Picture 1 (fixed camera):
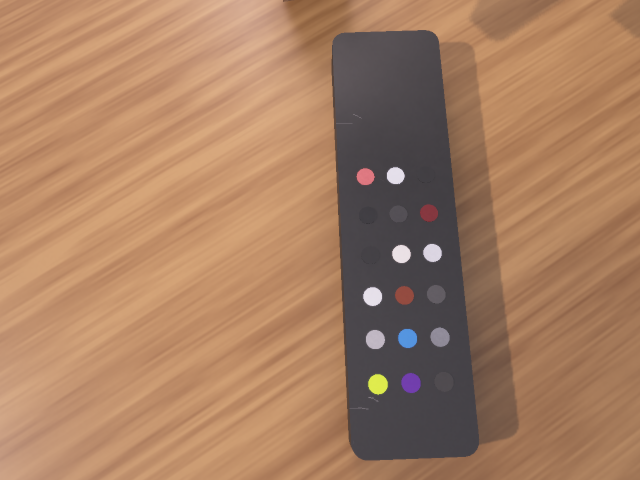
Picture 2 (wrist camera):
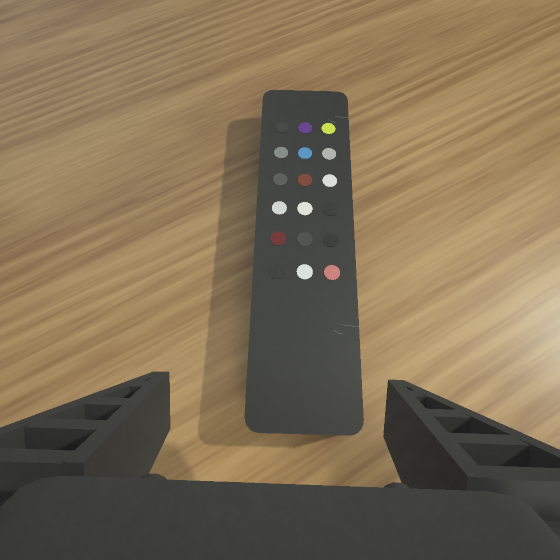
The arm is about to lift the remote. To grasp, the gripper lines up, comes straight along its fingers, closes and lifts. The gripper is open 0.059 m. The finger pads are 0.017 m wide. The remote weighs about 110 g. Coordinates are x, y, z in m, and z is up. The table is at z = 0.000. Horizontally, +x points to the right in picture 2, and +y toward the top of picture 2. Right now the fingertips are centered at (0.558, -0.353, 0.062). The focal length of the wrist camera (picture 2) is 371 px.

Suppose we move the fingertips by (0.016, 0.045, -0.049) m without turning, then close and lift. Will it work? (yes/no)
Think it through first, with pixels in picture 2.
Open fingertips: (246, 298) and (380, 303)
Their height above the table: 0.013 m
Way in: clear.
The fingers overlap it by 0.011 m from their tips.
Width at the pads: 0.045 m
Once gripped, the pads press on it head-on.
Weight: about 110 g
Center of mass: (303, 240)
The pads can hold that.
Answer: yes
